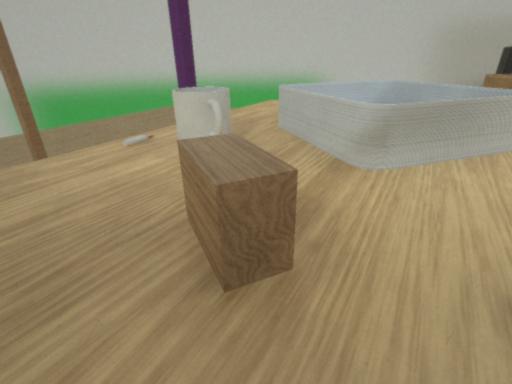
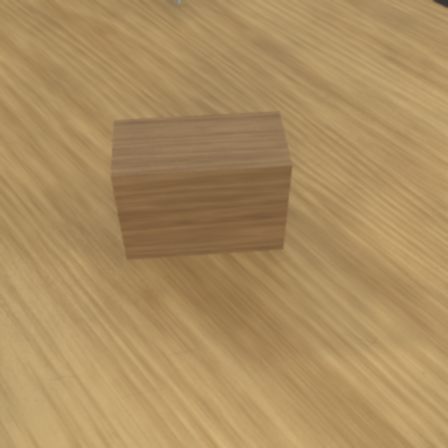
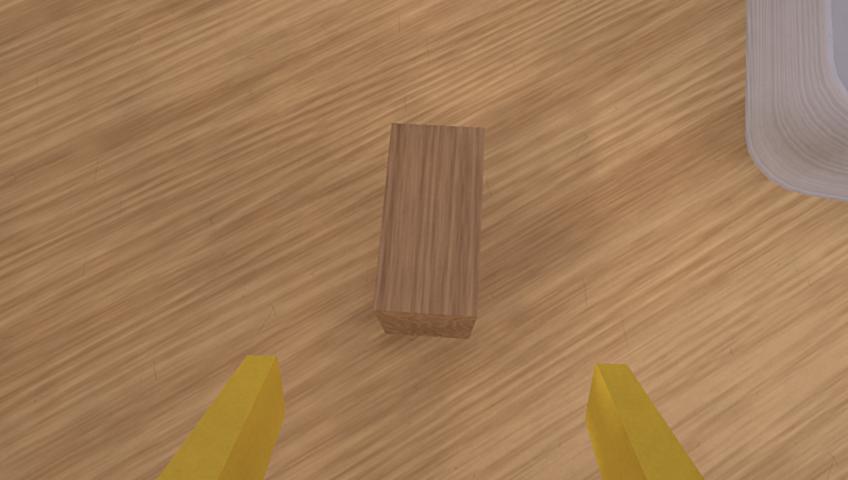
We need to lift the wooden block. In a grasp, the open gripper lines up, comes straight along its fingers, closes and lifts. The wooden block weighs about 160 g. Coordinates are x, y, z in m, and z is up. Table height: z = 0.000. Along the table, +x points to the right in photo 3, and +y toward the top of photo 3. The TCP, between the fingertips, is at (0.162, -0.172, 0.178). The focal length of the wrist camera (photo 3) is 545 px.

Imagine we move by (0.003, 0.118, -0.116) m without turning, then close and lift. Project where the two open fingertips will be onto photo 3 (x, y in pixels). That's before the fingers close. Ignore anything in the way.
(373, 145) and (506, 147)

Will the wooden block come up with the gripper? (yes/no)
yes
